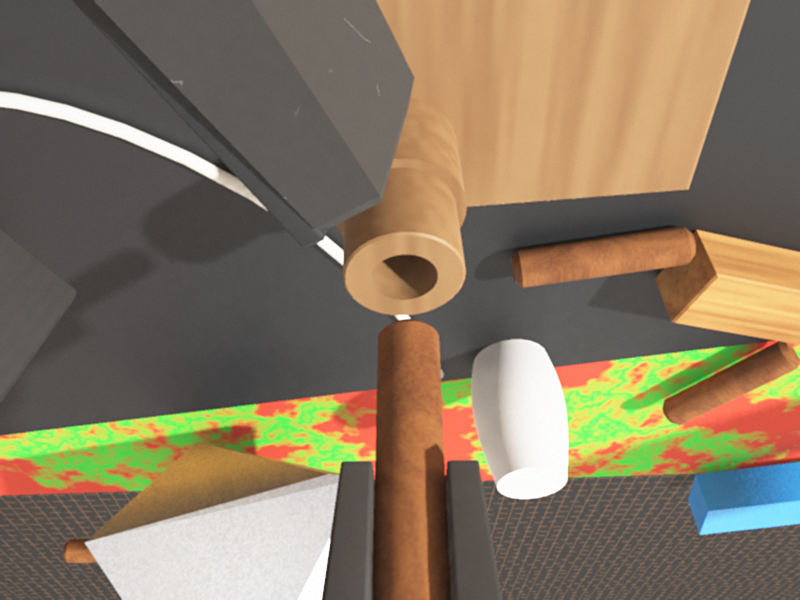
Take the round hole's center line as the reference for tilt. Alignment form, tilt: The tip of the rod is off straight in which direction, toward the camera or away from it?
The tip is off straight by 2° toward the camera.
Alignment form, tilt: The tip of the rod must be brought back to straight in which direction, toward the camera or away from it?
The tip must be brought back 2° away from the camera.
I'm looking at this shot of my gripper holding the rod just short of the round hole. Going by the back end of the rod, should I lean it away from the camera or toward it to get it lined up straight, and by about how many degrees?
Toward the camera, 2°
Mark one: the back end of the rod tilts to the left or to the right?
left
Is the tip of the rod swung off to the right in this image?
Yes.
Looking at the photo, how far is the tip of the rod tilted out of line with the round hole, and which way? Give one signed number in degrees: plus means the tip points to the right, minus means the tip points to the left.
3°
